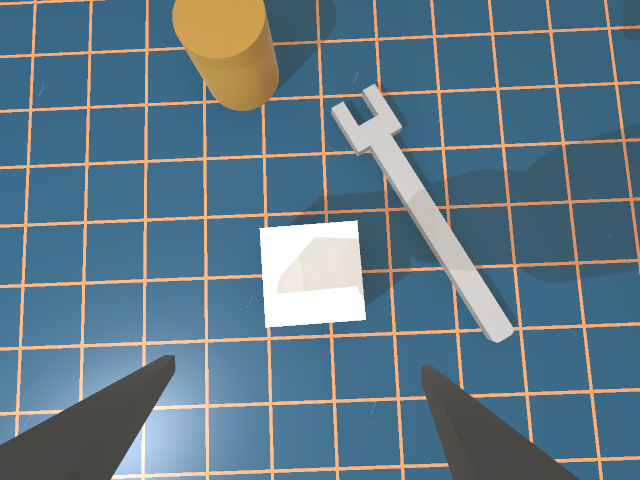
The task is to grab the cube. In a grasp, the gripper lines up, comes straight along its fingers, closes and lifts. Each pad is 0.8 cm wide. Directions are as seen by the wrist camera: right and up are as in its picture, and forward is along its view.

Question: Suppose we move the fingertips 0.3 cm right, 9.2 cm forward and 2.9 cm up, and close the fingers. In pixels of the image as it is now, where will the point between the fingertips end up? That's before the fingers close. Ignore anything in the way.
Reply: (310, 274)

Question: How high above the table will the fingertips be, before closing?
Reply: 2.6 cm

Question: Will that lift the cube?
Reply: Yes
